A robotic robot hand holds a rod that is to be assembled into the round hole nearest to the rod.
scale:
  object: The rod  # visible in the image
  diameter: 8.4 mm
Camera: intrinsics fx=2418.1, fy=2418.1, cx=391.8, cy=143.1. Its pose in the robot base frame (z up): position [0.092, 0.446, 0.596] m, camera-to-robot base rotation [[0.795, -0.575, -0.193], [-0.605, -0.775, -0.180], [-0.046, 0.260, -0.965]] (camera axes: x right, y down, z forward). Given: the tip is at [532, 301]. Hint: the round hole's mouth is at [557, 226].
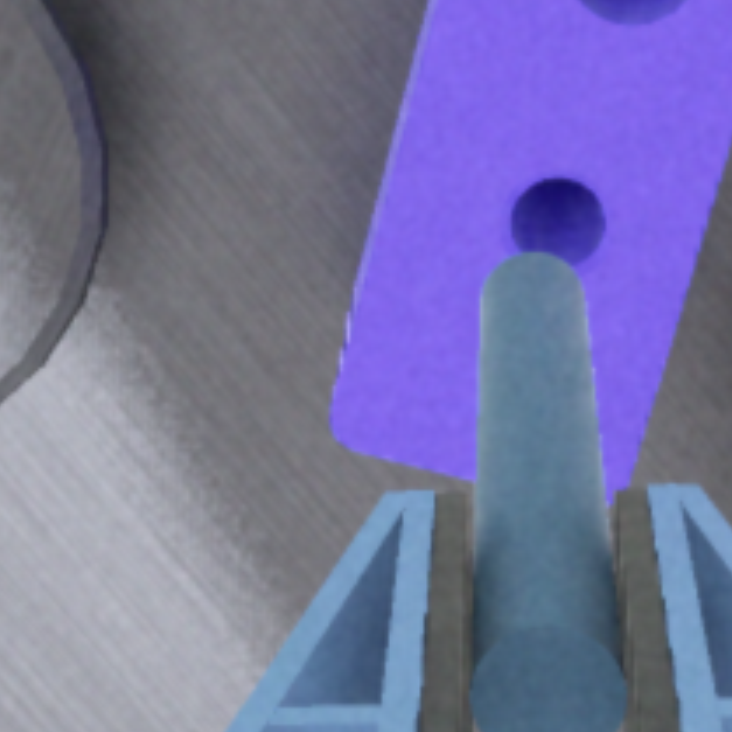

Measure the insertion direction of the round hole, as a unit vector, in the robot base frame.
[0.00, 0.00, -1.00]
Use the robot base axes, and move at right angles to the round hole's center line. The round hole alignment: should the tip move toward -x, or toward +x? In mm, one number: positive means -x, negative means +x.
-1.4
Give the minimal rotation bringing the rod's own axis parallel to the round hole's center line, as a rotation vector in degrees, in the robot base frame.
[0, 0, 0]
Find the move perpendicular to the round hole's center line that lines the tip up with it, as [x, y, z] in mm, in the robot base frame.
[1.4, -2.3, 0.0]
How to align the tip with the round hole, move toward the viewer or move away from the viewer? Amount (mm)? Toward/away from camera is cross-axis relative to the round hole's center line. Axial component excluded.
Away, 1.2 mm
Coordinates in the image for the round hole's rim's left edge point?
[509, 228]
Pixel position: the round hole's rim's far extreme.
[560, 272]
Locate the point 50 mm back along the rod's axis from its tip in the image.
[543, 568]
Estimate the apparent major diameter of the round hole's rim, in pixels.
96 px
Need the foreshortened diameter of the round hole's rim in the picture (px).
92 px
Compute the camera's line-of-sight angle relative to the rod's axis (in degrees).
19°
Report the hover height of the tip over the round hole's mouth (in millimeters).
24.1 mm
